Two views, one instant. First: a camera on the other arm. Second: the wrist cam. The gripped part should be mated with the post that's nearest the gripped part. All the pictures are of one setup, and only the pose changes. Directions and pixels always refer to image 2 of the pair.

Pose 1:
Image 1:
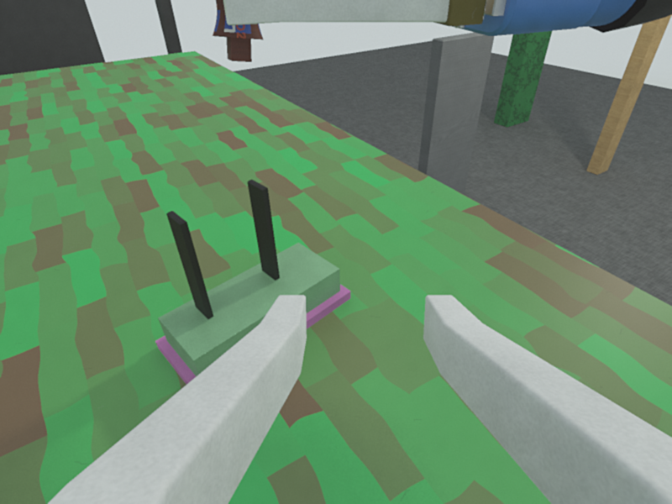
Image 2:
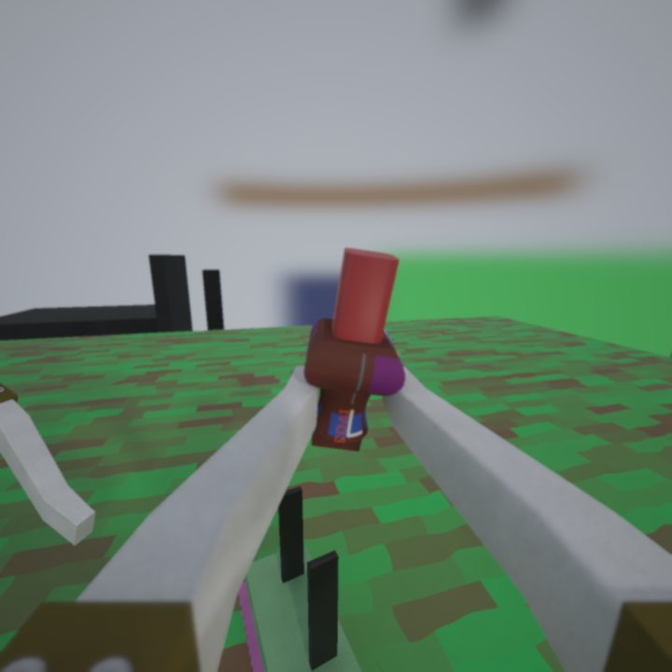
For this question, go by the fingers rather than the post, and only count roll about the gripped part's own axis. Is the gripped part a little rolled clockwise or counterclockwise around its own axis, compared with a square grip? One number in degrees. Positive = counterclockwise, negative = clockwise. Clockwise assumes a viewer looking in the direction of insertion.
-1
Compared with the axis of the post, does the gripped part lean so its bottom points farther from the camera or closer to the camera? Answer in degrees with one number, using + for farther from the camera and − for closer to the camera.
8

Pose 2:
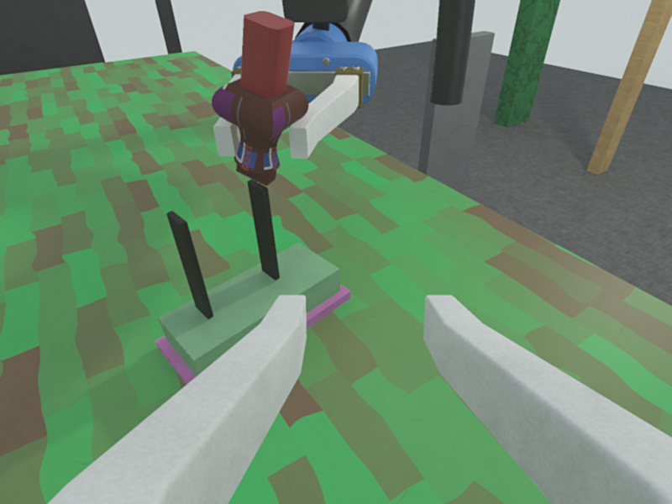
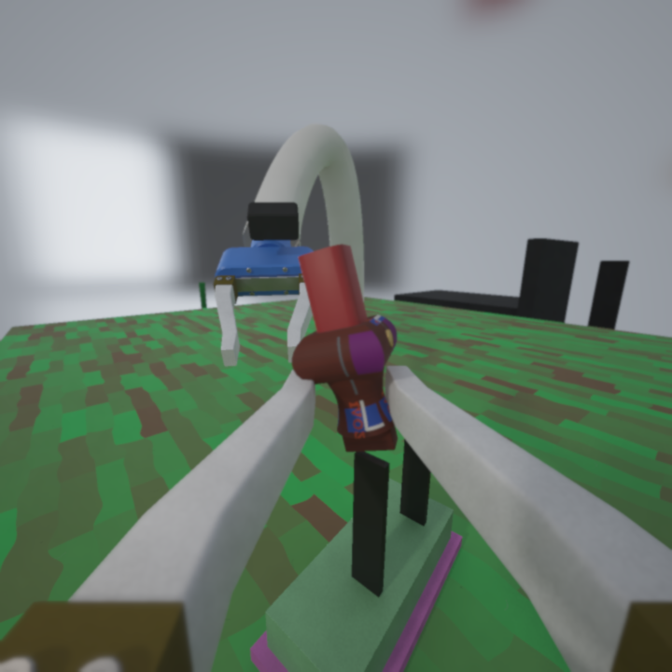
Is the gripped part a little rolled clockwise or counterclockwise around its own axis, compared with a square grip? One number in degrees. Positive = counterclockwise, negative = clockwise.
-20
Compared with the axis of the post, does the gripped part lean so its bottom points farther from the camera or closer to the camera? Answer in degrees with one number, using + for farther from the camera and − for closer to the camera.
-4

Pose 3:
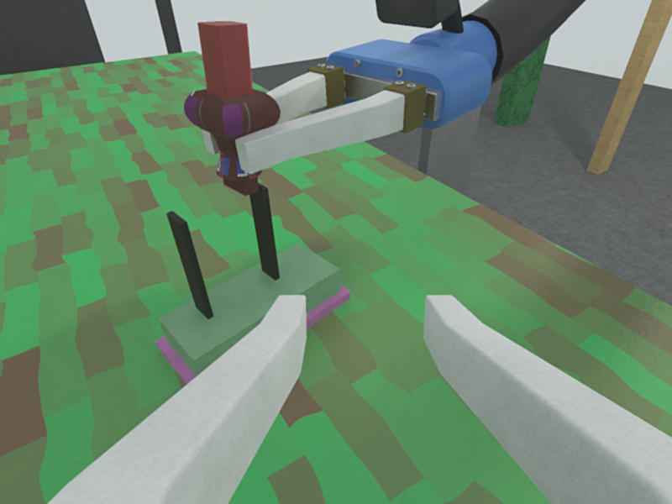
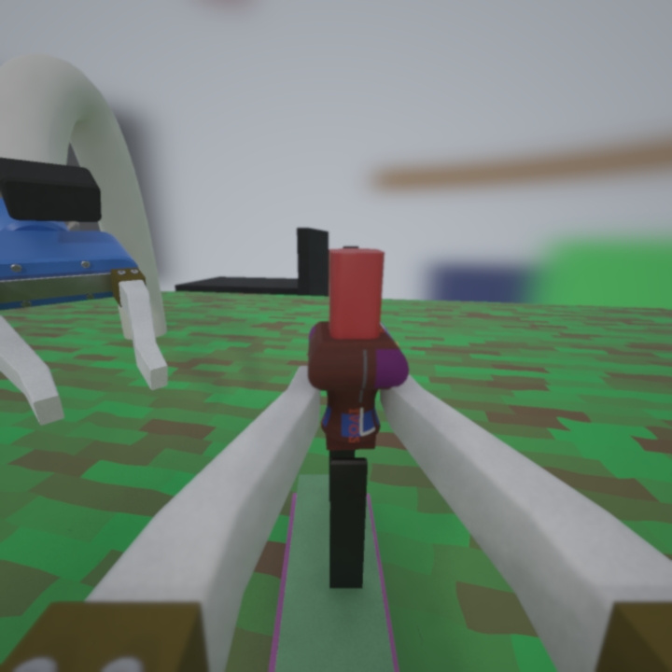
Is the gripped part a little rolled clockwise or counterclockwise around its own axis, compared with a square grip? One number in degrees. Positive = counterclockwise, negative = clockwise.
3
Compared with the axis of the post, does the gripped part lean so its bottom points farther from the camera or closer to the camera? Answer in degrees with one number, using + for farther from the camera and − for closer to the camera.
4
